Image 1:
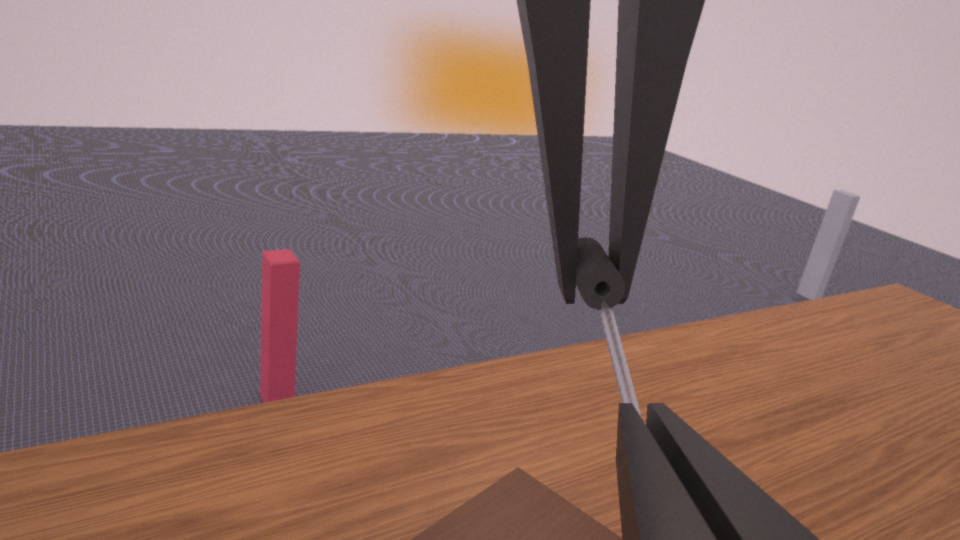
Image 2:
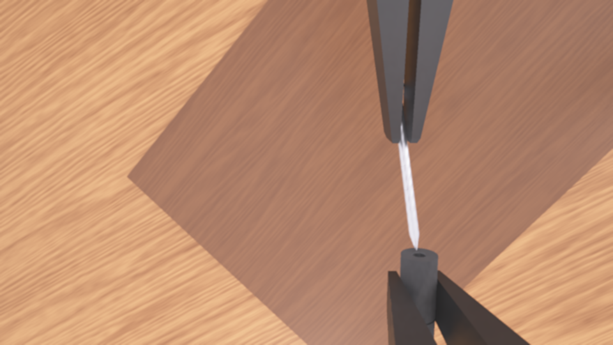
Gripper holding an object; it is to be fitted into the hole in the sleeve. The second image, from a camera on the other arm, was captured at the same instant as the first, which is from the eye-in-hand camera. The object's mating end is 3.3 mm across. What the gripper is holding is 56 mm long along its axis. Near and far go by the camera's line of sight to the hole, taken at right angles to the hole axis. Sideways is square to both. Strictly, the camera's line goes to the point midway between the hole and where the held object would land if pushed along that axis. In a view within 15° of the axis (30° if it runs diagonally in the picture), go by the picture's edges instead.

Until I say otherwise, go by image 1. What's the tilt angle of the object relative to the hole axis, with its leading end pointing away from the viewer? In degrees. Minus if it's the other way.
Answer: -24
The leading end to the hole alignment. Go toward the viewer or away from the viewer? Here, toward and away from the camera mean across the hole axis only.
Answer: toward
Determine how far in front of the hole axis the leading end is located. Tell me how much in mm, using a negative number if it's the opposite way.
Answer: -2.7
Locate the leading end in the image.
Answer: (603, 300)
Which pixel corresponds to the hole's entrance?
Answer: (602, 289)
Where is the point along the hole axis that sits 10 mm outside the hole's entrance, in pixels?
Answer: (610, 304)
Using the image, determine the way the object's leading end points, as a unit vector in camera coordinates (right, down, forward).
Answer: [-0.06, -0.70, 0.71]
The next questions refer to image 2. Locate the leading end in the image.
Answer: (416, 250)
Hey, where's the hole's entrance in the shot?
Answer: (419, 254)
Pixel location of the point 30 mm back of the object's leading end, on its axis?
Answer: (404, 159)
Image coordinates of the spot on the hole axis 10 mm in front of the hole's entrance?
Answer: (420, 223)
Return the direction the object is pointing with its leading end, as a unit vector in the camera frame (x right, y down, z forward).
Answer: [0.06, 0.96, -0.26]
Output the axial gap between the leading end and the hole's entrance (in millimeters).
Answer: 0.3 mm
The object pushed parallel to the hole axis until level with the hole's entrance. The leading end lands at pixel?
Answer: (416, 250)
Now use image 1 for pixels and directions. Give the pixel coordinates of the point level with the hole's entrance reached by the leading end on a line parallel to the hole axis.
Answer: (603, 300)
